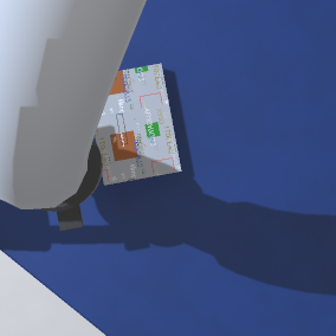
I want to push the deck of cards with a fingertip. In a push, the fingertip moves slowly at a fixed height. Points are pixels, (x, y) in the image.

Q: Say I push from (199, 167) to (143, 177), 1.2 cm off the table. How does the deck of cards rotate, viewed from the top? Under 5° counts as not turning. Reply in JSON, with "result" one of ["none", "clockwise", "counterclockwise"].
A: {"result": "clockwise"}
